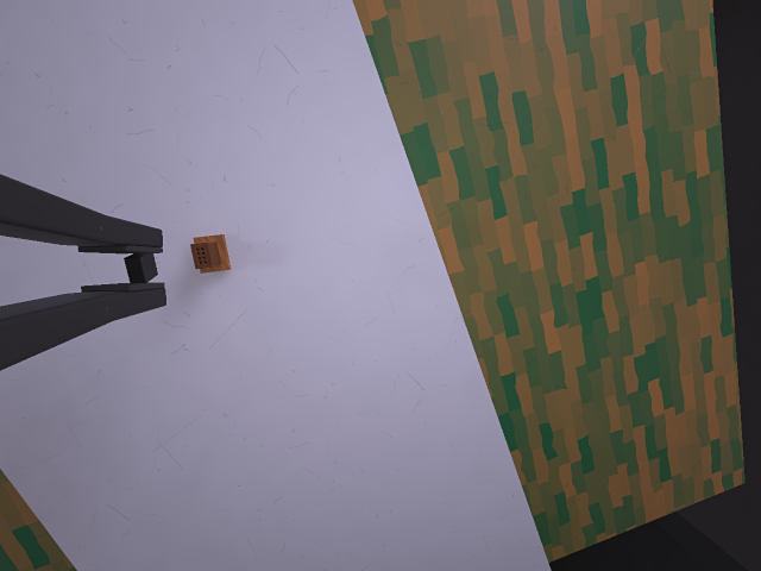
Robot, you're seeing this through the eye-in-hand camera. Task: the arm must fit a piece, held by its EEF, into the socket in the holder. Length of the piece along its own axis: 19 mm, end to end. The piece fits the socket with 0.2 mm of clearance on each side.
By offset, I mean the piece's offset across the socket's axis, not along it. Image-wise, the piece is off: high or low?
High
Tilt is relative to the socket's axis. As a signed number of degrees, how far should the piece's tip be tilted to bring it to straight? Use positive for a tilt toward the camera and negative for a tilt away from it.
+3.3°
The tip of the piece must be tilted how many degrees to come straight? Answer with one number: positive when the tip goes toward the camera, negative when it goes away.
+3.3°
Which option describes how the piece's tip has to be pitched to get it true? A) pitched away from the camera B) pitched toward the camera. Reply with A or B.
B
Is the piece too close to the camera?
No.
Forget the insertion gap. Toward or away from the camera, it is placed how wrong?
Too far away from the camera
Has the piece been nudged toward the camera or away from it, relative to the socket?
Away from it
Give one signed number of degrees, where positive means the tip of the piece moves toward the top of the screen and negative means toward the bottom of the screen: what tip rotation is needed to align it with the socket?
-10.2
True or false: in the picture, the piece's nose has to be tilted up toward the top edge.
False
